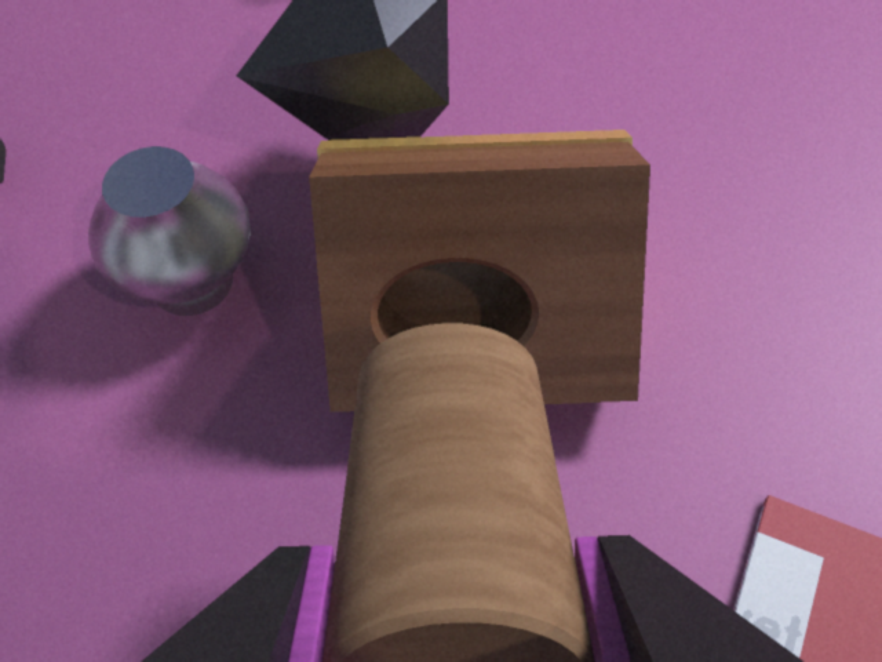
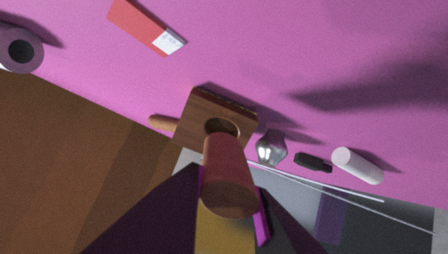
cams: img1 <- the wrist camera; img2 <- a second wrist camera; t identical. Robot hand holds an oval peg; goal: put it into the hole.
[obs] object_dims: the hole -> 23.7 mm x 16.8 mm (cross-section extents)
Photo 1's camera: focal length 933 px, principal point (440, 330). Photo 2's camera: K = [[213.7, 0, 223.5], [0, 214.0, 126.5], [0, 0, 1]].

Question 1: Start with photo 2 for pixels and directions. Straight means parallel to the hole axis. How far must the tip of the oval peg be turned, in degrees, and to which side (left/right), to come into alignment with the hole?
2 degrees, right
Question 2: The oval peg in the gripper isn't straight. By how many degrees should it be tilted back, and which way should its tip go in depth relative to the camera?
5°, tip toward the camera
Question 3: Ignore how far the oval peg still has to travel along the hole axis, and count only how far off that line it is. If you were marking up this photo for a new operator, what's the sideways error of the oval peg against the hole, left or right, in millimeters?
Right, 1.3 mm
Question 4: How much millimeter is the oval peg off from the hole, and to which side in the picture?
1.3 mm to the right
